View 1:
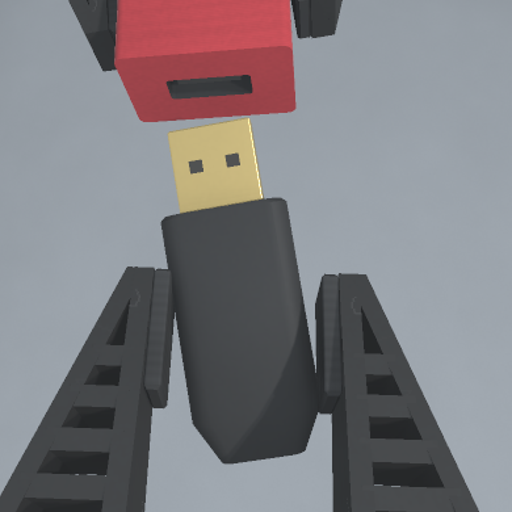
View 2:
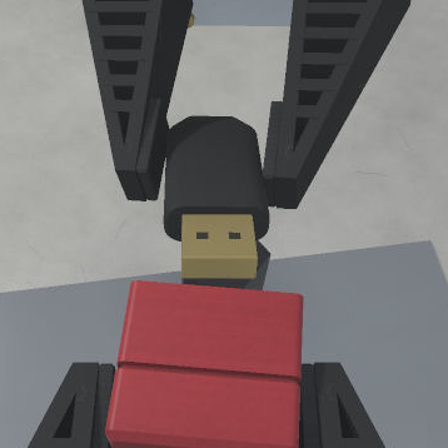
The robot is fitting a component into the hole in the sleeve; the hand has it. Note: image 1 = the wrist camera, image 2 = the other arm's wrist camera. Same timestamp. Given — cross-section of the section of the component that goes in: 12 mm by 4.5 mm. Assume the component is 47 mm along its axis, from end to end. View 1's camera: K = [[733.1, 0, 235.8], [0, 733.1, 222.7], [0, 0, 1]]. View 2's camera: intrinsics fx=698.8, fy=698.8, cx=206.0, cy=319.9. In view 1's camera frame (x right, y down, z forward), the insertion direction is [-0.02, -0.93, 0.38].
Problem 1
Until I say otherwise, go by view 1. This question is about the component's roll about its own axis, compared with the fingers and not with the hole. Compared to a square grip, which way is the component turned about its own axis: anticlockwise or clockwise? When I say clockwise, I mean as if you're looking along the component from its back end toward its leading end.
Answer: anticlockwise
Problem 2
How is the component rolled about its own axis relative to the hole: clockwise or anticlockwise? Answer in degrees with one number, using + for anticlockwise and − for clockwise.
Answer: 1
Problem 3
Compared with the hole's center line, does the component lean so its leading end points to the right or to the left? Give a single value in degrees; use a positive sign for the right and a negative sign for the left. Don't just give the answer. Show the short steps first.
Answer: Leading end at (209, 127)
30 mm back along its center line: (243, 332)
If it were straight, that would be at (210, 330)
The difference has a component of 34.6 px to the right
At about 7.36 px/mm, that's 34.6 / 7.36 = 4.7 mm
Its back end leans asin(4.7 / 30) = 9° that way, so its leading end points to the left
=> -9
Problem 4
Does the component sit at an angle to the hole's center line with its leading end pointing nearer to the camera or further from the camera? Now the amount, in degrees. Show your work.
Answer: If it were straight, the component would be seen about 60° from end-on
It's seen about 78° from end-on
Its back end leans 78 - 60 = 18° further from the camera, so its leading end points nearer to the camera
=> nearer, 18°
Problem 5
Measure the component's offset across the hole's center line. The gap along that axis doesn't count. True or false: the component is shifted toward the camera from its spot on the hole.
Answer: True
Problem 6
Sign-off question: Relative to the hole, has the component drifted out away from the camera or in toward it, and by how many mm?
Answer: In toward the camera, 1.7 mm
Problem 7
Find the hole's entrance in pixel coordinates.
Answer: (210, 87)
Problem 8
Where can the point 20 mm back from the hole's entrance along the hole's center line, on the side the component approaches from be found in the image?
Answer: (210, 208)
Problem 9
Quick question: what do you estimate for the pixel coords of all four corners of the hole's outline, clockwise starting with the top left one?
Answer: (165, 81), (250, 74), (253, 93), (171, 99)
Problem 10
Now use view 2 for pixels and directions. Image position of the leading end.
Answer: (219, 268)
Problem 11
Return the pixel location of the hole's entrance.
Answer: (215, 316)
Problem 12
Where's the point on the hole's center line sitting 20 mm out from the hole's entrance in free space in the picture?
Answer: (226, 213)
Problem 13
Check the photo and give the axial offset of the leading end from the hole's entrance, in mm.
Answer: 7.8 mm
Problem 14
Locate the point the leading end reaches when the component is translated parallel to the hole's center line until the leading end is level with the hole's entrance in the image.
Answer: (214, 311)
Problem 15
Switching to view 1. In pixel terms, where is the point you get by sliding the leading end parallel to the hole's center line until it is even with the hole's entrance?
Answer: (209, 81)
